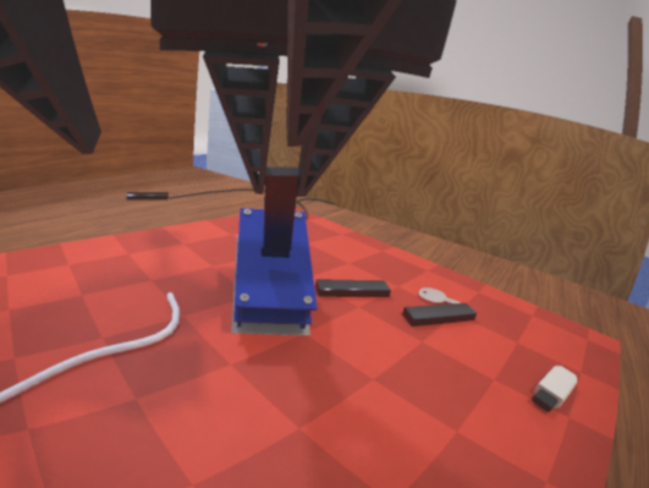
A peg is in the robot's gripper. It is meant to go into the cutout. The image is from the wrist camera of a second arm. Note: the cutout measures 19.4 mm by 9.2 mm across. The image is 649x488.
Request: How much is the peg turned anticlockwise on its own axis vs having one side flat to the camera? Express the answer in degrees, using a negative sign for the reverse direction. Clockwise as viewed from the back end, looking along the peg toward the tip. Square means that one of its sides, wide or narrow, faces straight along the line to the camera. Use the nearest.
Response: 5
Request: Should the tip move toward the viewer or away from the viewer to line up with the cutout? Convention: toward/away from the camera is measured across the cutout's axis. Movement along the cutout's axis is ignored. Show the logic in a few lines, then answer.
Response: Tip at [277, 246], cutout at [275, 252]
Gap along the axis ≈ 9.4 mm
Pushed straight in, it lands at [275, 256]
Its miss has a component of 3.9 px toward the viewer
Scale that way ≈ 1.12 px/mm
Offset = 3.9 / 1.12 = 3.5 mm
Final answer: Away
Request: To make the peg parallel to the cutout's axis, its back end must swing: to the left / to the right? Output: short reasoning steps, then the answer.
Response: Tip at [277, 246]
50 mm back along its center line: [280, 186]
If it were straight, that would be at [287, 183]
The difference has a component of 5.8 px to the left
At about 1.84 px/mm, that's 5.8 / 1.84 = 3.2 mm
Its back end leans asin(3.2 / 50) = 4° that way, so its tip points to the right
Final answer: Right
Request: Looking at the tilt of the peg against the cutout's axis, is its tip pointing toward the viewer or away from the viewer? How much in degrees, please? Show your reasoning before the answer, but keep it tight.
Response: Tip at [277, 246]
50 mm back along its center line: [280, 186]
If it were straight, that would be at [287, 183]
The difference has a component of 3.4 px toward the viewer
At about 1.09 px/mm, that's 3.4 / 1.09 = 3.1 mm
Its back end leans asin(3.1 / 50) = 4° that way, so its tip points away from the viewer
Final answer: Away, 4 deg
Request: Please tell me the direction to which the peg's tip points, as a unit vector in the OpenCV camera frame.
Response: [-0.02, 0.71, 0.71]
